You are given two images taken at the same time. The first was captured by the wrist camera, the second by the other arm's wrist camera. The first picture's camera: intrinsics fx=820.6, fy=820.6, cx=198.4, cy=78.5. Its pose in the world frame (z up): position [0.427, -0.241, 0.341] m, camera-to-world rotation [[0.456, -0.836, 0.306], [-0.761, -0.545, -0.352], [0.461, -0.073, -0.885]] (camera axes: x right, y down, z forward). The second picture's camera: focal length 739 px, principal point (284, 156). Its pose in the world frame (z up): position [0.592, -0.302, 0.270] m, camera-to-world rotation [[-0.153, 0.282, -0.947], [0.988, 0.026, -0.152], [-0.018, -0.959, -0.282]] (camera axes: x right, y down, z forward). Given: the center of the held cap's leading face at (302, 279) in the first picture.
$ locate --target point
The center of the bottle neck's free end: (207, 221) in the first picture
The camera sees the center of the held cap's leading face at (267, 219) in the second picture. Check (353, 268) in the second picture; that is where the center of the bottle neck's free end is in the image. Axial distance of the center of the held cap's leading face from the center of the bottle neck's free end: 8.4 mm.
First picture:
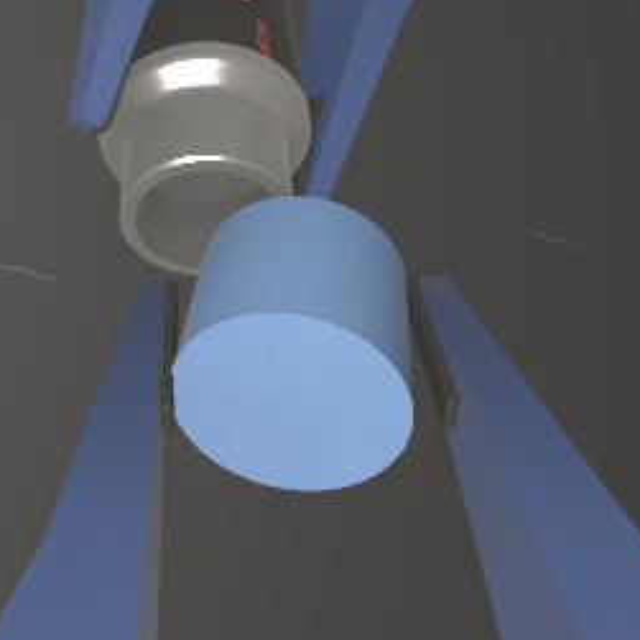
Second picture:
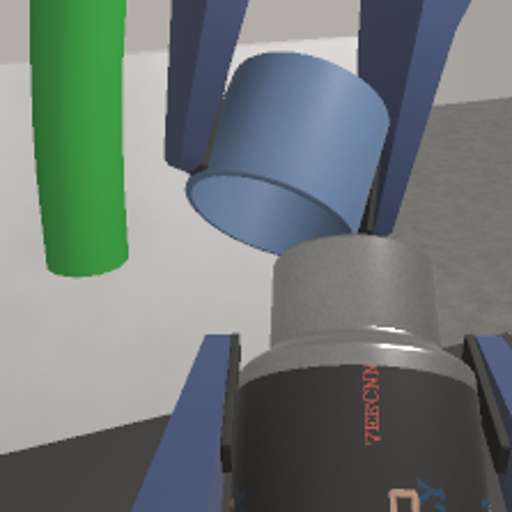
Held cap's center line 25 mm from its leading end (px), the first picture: (290, 384)
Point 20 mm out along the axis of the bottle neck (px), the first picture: (210, 312)
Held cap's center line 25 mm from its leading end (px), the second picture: (303, 121)
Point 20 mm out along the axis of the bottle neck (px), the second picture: (351, 184)
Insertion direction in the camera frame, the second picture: [-0.03, 0.84, -0.53]
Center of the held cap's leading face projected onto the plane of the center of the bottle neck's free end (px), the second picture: (266, 257)
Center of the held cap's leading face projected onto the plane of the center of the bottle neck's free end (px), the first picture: (297, 243)
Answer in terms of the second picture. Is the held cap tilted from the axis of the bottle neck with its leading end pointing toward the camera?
No
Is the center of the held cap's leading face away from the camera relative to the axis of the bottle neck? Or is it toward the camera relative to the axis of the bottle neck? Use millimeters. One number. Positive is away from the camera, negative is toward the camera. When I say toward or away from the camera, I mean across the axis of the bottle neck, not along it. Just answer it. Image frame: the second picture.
-4.7
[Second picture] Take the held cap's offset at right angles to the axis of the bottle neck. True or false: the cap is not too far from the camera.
True
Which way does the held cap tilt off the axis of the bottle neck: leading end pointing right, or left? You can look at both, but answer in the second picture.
Left
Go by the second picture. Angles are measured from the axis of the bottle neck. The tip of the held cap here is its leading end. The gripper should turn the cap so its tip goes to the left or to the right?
So the tip goes to the right.
